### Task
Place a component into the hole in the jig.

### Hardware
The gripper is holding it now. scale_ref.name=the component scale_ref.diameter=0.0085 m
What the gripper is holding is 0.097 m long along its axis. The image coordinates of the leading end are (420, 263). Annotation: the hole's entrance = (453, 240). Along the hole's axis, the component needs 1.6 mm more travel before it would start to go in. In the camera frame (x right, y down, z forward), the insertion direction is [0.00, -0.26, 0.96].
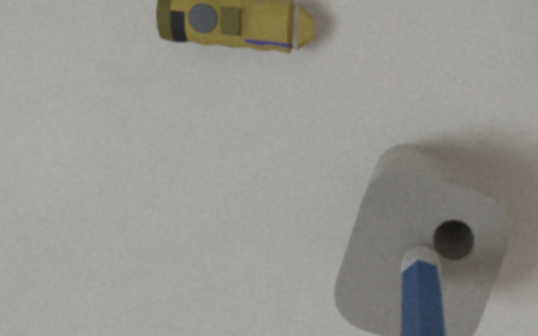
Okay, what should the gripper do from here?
Swing the component's back end 3° up in the image, pivoting on its leading end. Shift the component 7.1 mm right and 4.8 mm up in the image. Then push it straight in.

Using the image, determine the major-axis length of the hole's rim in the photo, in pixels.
42 px

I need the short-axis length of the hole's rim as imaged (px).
40 px

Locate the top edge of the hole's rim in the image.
(453, 220)

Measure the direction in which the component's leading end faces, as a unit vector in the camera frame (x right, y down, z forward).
[-0.03, -0.31, 0.95]

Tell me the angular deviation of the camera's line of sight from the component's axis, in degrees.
18°

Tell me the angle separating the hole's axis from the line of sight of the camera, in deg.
14°

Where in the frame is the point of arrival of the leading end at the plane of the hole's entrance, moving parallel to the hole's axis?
(420, 261)
